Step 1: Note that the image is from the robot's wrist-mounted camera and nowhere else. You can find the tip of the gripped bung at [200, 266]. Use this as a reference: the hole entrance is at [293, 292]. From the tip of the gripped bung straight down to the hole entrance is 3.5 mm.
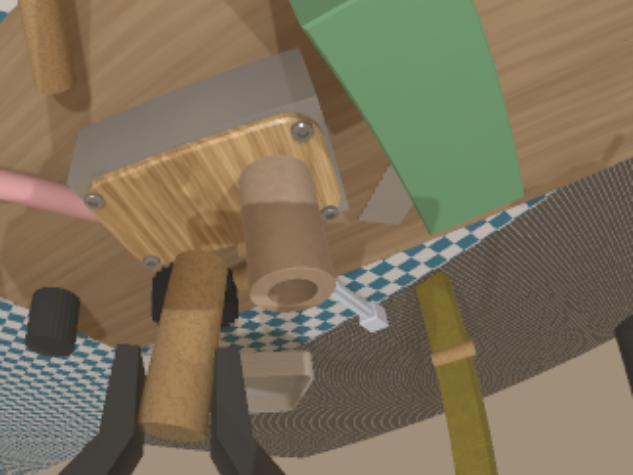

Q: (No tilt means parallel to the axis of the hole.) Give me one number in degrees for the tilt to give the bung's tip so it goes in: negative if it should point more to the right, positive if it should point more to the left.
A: +10°
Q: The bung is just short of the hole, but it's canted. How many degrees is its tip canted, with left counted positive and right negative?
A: -10°
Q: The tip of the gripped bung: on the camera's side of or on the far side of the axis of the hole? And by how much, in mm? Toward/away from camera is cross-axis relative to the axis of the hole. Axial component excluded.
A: Camera's side, 22.1 mm
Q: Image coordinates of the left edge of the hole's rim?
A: [268, 294]
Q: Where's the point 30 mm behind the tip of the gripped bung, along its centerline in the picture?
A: [177, 391]
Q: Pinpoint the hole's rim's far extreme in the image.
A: [292, 304]
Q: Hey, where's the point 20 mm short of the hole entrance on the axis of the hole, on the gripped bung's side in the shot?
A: [302, 361]
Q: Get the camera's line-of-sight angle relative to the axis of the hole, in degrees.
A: 60°
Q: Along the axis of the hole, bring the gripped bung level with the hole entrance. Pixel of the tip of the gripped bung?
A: [200, 253]
